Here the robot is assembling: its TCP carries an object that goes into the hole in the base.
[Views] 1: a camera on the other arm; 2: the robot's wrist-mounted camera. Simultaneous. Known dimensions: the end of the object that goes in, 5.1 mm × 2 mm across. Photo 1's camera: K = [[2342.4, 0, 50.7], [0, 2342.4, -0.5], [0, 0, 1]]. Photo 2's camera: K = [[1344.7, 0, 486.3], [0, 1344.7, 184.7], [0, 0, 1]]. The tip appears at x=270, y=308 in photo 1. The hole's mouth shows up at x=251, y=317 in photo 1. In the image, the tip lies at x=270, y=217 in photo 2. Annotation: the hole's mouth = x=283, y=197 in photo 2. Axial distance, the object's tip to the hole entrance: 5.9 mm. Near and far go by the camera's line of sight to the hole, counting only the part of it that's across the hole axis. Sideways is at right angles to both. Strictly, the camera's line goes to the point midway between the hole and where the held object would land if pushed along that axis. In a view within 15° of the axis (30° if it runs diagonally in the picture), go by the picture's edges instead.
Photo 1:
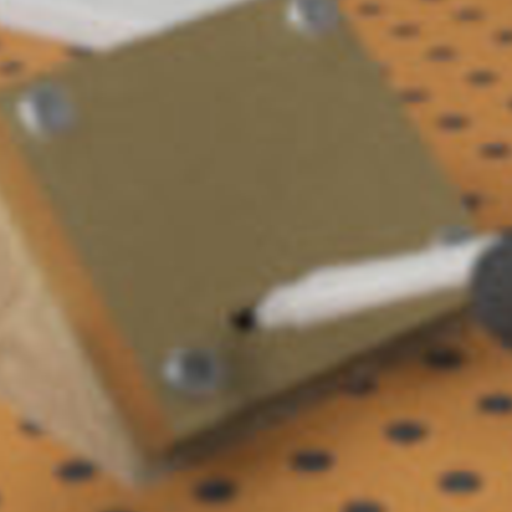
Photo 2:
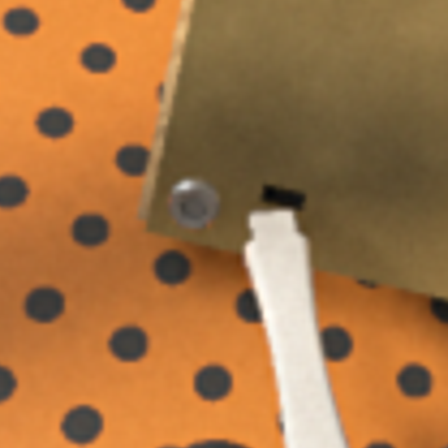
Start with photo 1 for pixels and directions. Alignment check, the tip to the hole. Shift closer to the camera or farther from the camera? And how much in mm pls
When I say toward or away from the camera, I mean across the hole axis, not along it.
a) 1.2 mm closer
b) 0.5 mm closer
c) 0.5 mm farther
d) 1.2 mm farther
d
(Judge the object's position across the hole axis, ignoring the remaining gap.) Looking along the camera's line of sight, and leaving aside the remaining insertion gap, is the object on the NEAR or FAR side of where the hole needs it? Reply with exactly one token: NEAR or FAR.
NEAR
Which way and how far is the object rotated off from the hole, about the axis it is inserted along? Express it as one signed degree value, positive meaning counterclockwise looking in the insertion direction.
+14°
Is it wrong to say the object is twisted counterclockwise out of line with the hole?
No
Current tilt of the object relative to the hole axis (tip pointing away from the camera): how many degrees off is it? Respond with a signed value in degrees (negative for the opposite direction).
-11
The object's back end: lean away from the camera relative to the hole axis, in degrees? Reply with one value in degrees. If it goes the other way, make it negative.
11
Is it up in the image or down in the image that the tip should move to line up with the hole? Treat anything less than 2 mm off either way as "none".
none
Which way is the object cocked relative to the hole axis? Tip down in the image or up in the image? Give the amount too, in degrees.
Up, 22°
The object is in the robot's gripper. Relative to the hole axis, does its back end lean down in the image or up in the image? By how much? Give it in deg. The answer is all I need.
Down, 22°
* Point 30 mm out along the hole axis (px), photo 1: x=367, y=208
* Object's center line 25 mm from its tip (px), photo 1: x=445, y=269
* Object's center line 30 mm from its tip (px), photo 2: x=306, y=397
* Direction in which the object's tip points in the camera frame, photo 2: [-0.25, -0.64, 0.73]
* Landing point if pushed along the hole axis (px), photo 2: x=274, y=202
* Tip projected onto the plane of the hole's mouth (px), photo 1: x=249, y=327
